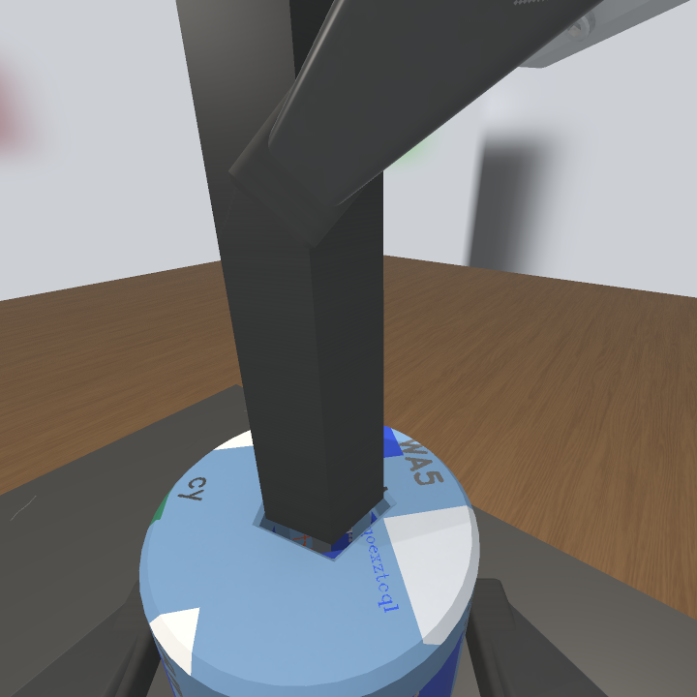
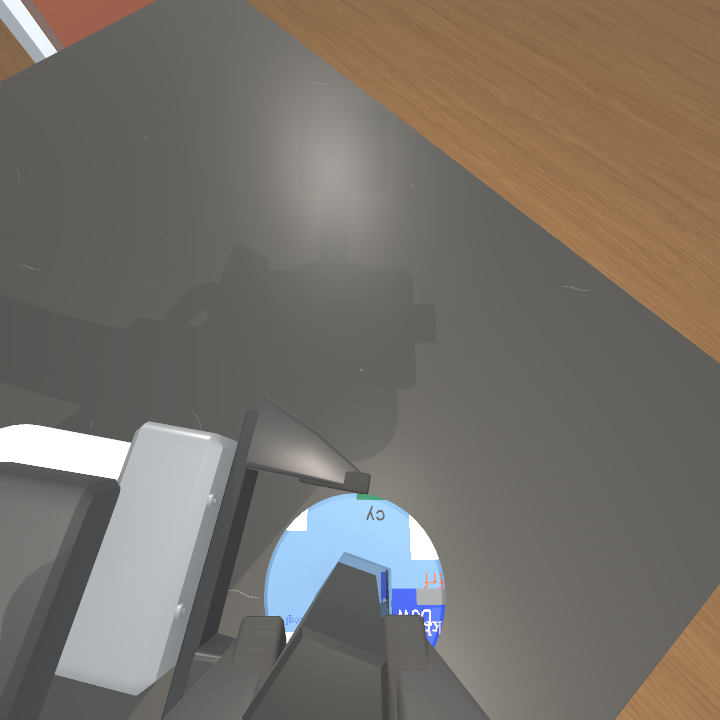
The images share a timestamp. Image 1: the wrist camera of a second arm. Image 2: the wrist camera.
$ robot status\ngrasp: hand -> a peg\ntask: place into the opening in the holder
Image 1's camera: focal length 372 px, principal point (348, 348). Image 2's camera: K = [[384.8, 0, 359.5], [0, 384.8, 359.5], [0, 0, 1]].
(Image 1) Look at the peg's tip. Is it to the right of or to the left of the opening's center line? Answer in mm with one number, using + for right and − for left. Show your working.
Tip at (324, 497), opening at (324, 495)
Gap along the axis ≈ 2.1 mm
Pushed straight in, it lands at (324, 506)
Its miss has a component of 0.1 px right
Scale that way ≈ 5.58 px/mm
Offset = 0.1 / 5.58 = 0.0 mm
So: 0.0
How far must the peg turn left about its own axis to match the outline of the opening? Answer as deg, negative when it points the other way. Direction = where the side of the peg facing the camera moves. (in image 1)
0
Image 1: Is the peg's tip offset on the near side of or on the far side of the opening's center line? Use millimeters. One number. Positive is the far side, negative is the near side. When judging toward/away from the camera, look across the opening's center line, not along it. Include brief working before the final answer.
Image 1: tip at (324, 497), opening at (324, 495)
Image 2: tip at (348, 597), opening at (357, 596)
Let g be the gap along the axis, d the offset away from image 1's camera, and s the offset to the right in image 1
s ≈ 0.0 mm
In image 1 it looks -0.3 mm out along the axis: 0.7 g + 0.71 d = -0.3
In image 2 it looks -2.5 mm across the axis (right is positive): 1.0 d + 0.07 s = -2.5
Solving: g = 2.1 mm, d = -2.5 mm
So: -2.5
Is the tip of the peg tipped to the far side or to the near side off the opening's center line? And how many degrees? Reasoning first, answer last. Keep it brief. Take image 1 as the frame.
If it were straight, the peg would be seen about 44° from end-on
It's seen about 45° from end-on
Its rear end leans 45 - 44 = 1° to the far side, so its tip points to the near side
So: near side, 1 deg
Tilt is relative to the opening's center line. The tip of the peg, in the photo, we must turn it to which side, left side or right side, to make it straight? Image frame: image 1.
left
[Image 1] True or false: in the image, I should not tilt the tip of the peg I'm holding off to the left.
False
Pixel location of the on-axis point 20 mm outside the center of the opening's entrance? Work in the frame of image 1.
(320, 402)
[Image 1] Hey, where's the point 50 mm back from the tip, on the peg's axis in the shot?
(297, 185)
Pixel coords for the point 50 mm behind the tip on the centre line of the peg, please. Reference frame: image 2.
(336, 654)
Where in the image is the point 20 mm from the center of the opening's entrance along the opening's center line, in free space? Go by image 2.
(354, 615)
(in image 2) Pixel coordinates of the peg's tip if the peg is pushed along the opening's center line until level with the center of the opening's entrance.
(349, 596)
